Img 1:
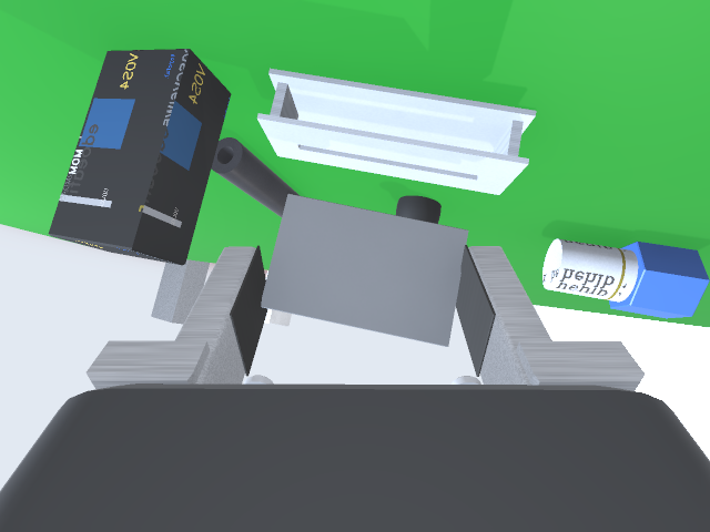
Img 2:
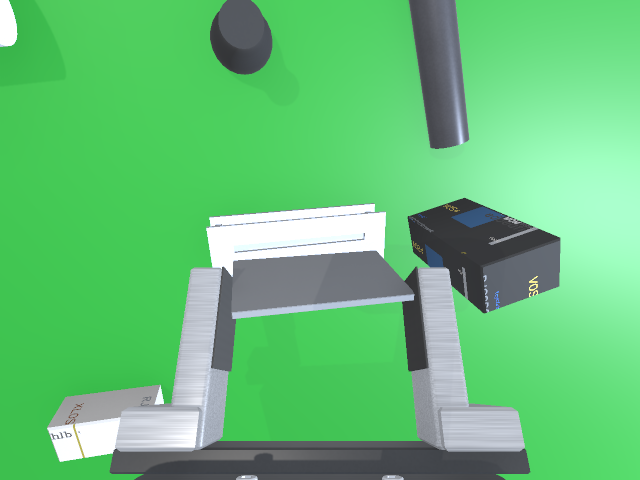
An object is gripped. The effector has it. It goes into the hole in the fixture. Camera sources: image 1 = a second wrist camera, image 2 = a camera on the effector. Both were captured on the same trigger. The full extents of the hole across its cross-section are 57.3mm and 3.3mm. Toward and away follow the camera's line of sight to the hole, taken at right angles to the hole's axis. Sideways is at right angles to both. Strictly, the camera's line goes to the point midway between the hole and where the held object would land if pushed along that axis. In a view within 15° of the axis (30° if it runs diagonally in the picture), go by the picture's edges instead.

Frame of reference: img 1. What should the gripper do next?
Turn the object 2 degrees counterclockwise, as seen from its rear end. Then push it straight in.

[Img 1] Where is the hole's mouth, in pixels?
(387, 162)

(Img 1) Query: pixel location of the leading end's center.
(377, 212)

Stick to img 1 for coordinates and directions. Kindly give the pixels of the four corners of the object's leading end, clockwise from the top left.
(288, 193), (468, 229), (466, 231), (289, 195)

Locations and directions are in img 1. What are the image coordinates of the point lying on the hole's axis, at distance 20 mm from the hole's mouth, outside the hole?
(374, 222)

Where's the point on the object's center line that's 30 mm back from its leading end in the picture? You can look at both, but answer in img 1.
(357, 308)

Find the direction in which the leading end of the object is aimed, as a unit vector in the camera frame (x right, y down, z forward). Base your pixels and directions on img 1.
[0.21, -0.97, 0.15]

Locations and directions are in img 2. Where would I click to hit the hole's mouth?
(301, 242)

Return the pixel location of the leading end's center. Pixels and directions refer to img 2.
(307, 257)

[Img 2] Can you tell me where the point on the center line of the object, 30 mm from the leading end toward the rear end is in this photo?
(324, 296)

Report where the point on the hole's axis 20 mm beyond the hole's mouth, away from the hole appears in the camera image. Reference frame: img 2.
(309, 261)

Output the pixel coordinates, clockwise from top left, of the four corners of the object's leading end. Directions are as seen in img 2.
(233, 260), (375, 250), (375, 255), (234, 265)

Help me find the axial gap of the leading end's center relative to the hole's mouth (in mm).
16.6 mm

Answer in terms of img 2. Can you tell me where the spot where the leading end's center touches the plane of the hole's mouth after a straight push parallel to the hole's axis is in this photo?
(301, 242)

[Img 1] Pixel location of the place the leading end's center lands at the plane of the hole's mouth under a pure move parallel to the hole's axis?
(387, 162)
